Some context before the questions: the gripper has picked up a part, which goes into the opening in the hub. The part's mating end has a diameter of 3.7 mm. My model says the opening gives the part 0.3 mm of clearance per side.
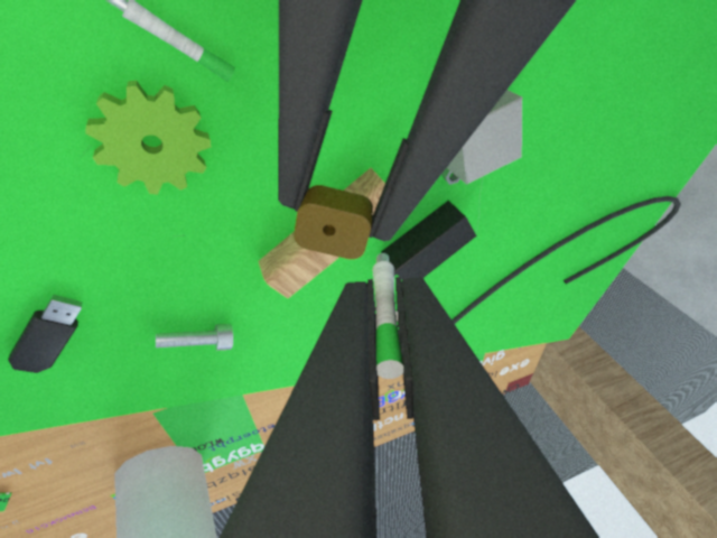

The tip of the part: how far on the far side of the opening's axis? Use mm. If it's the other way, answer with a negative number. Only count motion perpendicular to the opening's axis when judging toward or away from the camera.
0.3
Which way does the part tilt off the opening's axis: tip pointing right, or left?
Left
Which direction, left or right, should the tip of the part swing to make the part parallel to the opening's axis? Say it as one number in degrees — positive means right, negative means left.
4.7
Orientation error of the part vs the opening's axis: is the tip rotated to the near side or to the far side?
Near side
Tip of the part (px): (382, 257)
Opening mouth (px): (329, 230)
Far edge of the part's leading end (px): (381, 262)
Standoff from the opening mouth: 10.1 mm
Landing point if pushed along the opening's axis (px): (383, 241)
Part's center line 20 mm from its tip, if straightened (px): (379, 298)
